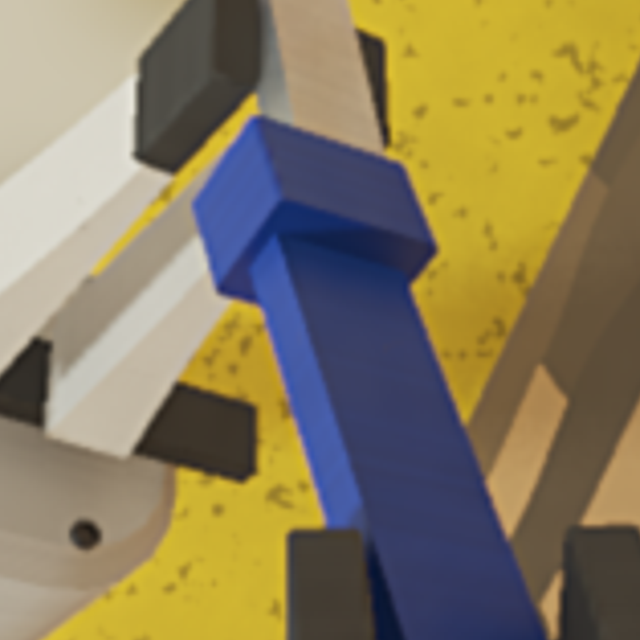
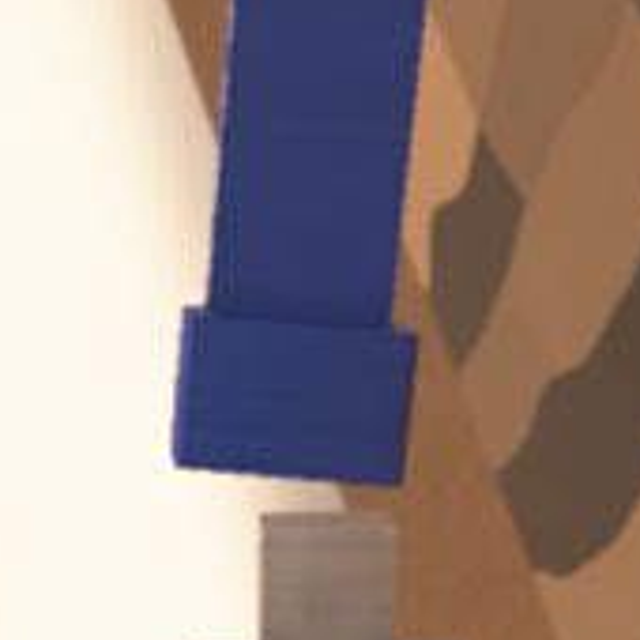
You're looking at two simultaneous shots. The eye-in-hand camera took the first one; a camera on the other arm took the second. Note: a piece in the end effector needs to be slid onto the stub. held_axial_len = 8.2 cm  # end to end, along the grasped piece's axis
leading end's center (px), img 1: (298, 184)
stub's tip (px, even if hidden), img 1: (327, 163)
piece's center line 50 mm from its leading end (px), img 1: (428, 563)
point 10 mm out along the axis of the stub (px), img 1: (339, 226)
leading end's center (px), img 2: (280, 466)
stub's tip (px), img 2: (326, 520)
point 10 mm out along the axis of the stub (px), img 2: (328, 411)
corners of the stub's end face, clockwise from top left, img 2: (257, 512), (386, 511), (397, 528), (262, 529)
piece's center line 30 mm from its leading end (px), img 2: (315, 124)
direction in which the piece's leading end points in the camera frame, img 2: [-0.08, 0.98, 0.18]
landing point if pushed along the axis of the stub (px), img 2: (279, 521)
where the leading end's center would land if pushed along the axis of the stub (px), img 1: (292, 152)
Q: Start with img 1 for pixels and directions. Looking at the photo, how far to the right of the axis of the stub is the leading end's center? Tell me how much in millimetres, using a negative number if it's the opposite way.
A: -3
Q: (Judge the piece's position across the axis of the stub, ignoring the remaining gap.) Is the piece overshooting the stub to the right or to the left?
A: left
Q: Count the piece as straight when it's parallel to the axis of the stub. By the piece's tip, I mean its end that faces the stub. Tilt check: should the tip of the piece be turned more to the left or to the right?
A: right
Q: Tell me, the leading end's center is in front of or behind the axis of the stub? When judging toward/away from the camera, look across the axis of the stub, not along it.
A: in front
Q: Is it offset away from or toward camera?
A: Toward
